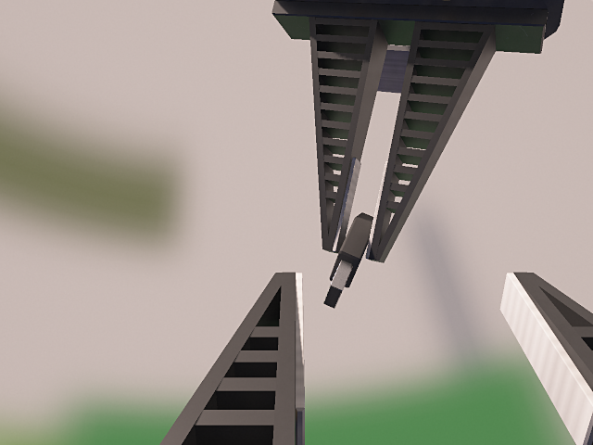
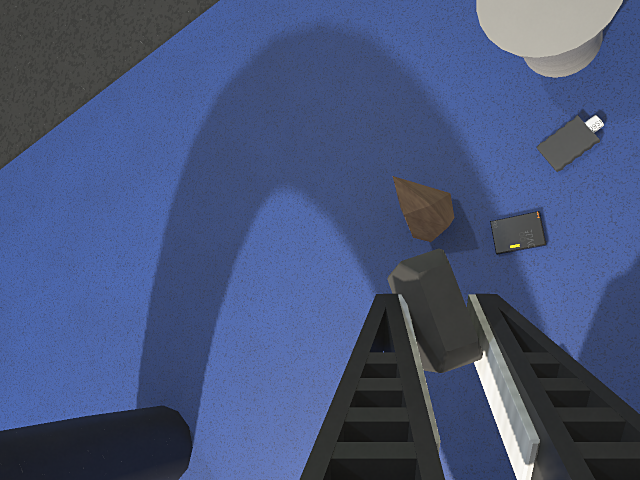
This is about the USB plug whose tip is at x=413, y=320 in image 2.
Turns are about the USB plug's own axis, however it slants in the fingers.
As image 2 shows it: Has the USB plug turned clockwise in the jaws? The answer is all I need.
No
